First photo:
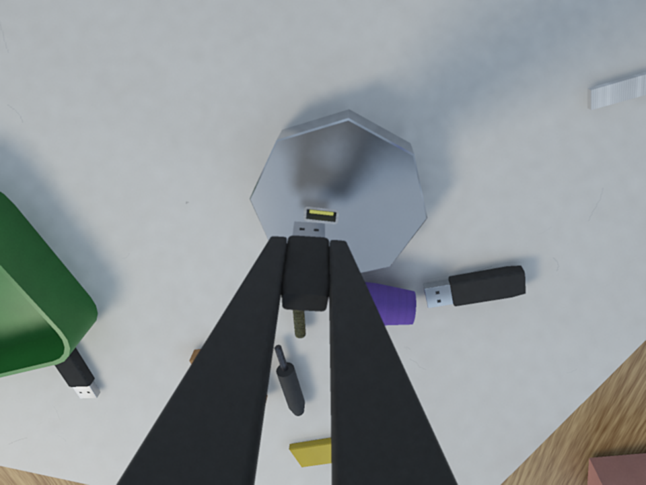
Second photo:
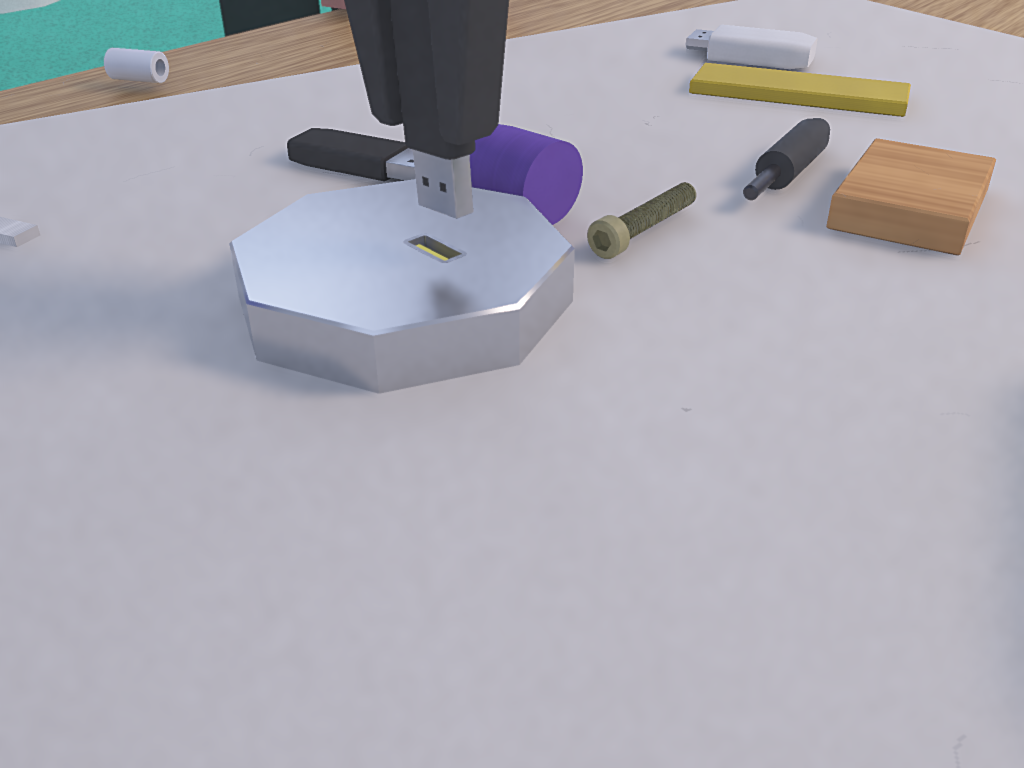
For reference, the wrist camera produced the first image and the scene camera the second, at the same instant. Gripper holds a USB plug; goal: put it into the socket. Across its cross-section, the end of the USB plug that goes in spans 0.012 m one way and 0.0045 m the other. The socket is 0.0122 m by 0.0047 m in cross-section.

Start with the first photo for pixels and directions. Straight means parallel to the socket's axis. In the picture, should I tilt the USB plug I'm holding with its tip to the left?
No

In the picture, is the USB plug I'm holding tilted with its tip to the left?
Yes

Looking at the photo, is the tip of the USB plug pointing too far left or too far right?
It's pointing too far left.

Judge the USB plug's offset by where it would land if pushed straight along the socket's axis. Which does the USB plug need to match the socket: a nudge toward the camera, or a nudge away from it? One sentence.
It needs a nudge toward the camera.

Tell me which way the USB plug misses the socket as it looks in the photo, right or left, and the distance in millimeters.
Left, 3.8 millimeters

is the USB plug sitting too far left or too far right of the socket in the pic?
too far left
